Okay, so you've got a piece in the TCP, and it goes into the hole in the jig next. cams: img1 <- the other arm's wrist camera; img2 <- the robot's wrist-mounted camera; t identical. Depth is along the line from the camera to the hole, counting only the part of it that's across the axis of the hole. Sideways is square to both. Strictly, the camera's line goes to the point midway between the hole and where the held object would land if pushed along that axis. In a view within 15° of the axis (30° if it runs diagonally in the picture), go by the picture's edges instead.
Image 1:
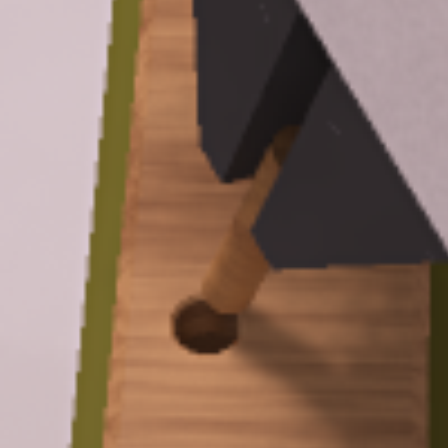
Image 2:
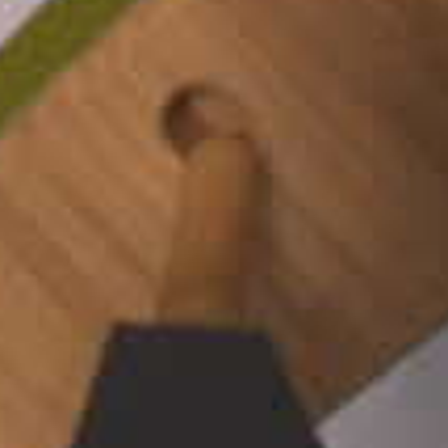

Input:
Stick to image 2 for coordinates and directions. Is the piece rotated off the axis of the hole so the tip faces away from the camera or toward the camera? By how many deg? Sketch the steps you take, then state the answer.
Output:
Tip at (223, 167)
10 mm back along its center line: (206, 271)
If it were straight, that would be at (184, 238)
The difference has a component of 21.2 px away from the camera
At about 12.81 px/mm, that's 21.2 / 12.81 = 1.7 mm
Its rear end leans asin(1.7 / 10) = 10° that way, so its tip points toward the camera
Answer: toward, 10°
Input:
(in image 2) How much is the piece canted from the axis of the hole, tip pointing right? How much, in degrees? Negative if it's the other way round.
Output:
-14
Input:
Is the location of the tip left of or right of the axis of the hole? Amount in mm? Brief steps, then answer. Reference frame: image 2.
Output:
Tip at (223, 167), hole at (204, 131)
Gap along the axis ≈ 4.3 mm
Pushed straight in, it lands at (237, 140)
Its miss has a component of 33.8 px right
Scale that way ≈ 12.81 px/mm
Offset = 33.8 / 12.81 = 2.6 mm
Answer: right, 2.6 mm
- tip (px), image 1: (227, 290)
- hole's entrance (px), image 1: (206, 324)
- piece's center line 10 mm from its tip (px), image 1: (250, 245)
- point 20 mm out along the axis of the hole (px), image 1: (197, 215)
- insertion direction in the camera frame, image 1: [-0.01, 0.46, 0.89]
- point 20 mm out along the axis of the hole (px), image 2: (119, 272)
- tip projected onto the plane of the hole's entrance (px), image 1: (228, 312)
